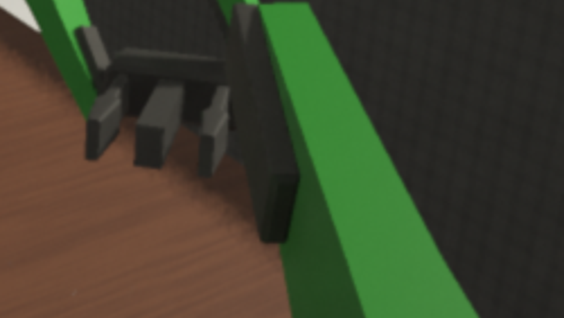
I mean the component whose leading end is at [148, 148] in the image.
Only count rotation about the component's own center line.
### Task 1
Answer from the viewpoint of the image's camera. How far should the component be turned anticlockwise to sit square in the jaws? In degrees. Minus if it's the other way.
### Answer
30
